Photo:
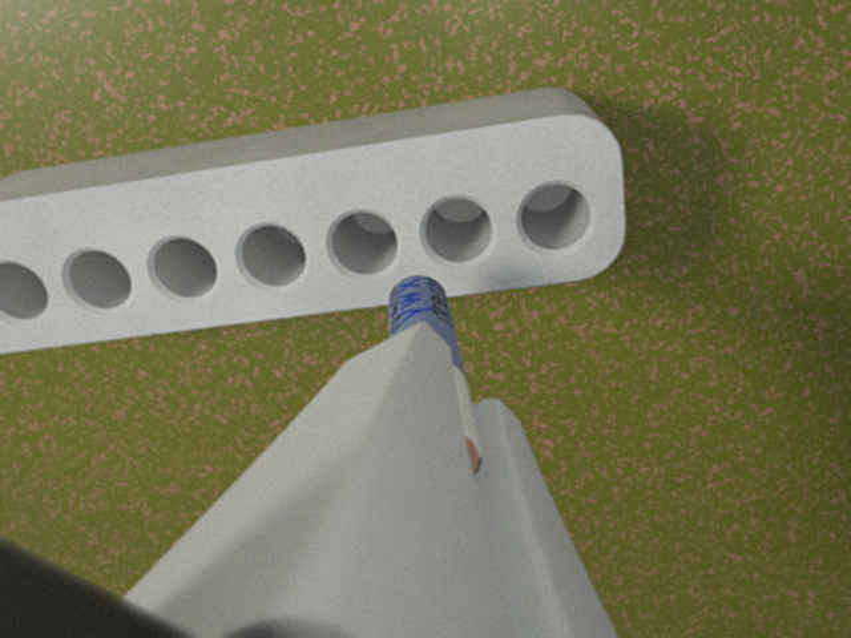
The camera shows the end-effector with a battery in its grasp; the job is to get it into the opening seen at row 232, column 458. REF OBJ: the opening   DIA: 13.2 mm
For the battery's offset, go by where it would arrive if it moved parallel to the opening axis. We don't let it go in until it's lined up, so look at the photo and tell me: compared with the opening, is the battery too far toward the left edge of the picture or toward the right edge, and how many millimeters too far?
Toward the left edge, 6.3 mm
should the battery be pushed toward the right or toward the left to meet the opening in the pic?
toward the right
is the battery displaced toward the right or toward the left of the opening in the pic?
toward the left
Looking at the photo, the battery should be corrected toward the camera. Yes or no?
Yes
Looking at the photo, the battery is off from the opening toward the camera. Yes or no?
No
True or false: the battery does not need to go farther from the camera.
True
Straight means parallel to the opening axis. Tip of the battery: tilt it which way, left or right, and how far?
8° to the right
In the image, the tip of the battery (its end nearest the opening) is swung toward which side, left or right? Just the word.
left
